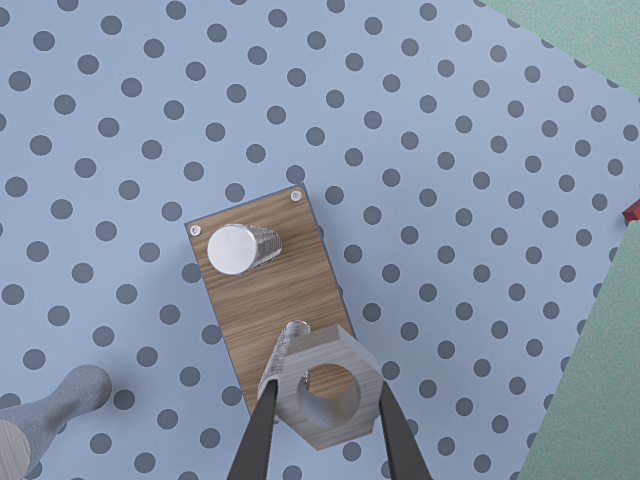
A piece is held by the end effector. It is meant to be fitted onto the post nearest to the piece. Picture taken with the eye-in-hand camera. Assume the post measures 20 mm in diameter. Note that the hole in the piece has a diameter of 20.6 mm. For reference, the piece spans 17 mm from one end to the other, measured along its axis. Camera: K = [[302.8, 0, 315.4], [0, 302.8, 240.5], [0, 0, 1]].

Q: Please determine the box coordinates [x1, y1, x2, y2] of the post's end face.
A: [258, 373, 305, 420]
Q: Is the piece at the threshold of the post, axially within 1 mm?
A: yes
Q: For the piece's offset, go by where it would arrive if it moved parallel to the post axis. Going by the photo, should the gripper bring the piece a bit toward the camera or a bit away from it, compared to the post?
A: A bit away from the camera, 12 mm.
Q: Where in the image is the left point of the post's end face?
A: [258, 394]
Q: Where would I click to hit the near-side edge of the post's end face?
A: [284, 373]
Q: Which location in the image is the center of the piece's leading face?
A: [327, 371]
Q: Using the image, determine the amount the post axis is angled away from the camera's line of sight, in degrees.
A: 29°
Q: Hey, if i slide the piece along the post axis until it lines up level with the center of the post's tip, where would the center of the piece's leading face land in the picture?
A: [327, 370]
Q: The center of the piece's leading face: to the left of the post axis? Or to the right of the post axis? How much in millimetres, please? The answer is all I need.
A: right, 16 mm
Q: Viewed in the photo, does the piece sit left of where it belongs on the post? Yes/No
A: No
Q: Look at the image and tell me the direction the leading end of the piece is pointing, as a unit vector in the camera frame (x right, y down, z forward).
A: [0.02, -0.02, 1.00]
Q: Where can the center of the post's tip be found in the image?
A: [282, 397]
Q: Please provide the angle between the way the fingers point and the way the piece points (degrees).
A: 27°
